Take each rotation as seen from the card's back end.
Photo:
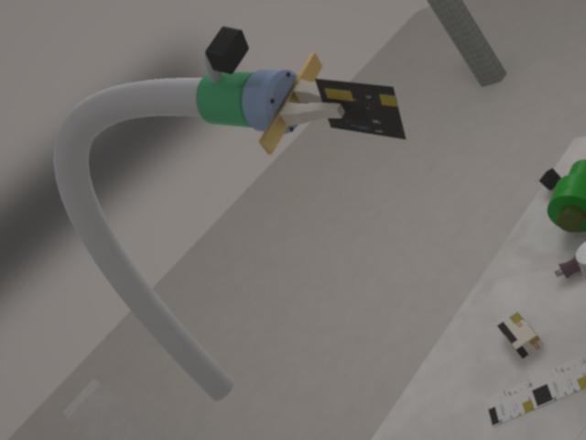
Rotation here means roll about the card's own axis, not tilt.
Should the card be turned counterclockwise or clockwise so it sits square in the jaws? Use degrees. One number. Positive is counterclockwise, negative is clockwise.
-15
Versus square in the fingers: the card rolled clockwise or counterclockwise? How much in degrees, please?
Counterclockwise, 15°
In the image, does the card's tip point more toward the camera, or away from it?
Toward
